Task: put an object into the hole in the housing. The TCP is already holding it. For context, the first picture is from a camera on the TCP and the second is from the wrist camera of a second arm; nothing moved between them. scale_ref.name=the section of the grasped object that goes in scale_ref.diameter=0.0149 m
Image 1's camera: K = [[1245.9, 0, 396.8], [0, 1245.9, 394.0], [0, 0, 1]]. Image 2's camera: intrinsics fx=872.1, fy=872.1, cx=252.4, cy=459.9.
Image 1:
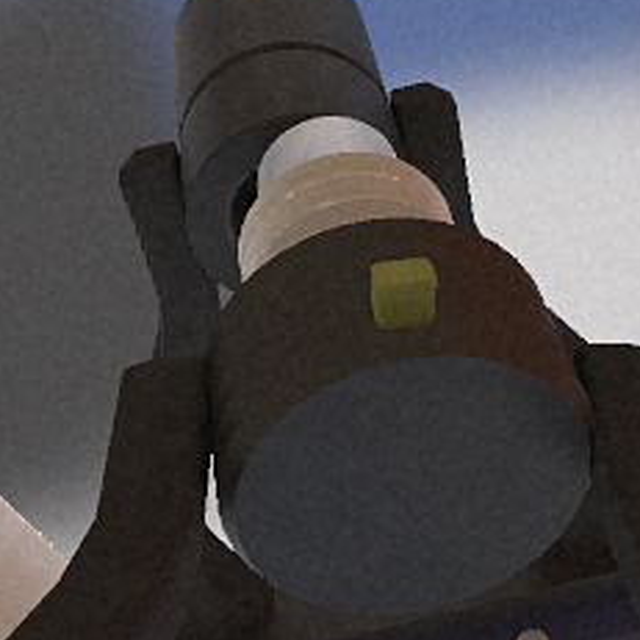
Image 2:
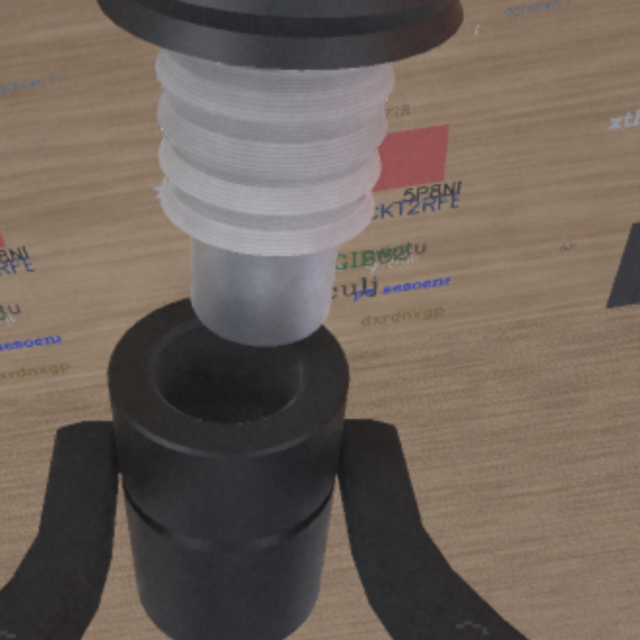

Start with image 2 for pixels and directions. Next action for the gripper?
Tilt the object's tail end 2° to the near side, pivoting on its tip. Shift the object 3 mm left and 7 mm to the near side. Then push it straight in.
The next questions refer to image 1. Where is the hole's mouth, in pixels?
(303, 218)
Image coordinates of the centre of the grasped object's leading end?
(327, 178)
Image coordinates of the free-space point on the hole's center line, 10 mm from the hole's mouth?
(314, 274)
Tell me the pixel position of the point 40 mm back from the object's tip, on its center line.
(399, 436)
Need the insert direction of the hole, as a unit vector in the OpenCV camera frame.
[-0.16, -0.68, 0.71]
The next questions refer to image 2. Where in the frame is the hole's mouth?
(228, 365)
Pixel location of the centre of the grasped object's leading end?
(260, 304)
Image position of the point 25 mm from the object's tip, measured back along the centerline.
(275, 69)
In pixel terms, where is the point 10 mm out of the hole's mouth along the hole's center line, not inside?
(228, 288)
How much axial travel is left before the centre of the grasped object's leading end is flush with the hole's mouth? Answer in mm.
3 mm
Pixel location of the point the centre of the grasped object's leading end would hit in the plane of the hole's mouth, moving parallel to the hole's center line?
(259, 325)
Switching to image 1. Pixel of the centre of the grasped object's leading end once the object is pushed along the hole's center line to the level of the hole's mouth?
(324, 162)
